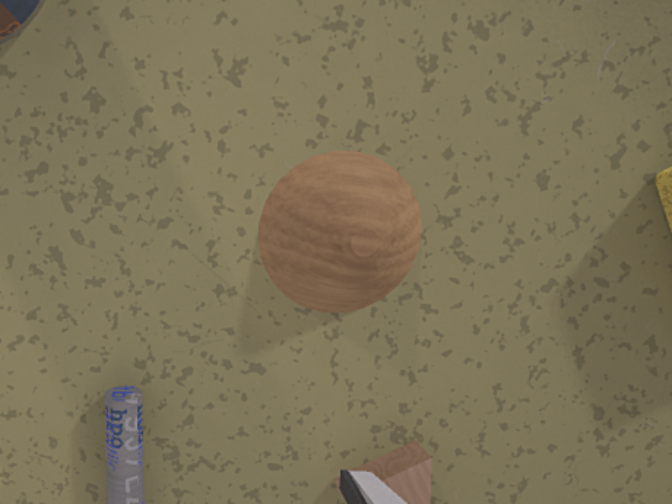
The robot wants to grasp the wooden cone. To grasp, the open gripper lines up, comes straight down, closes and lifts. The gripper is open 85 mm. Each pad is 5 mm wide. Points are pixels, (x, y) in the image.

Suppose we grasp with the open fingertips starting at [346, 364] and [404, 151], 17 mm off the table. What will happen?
It slips out of the fingers as they lift.
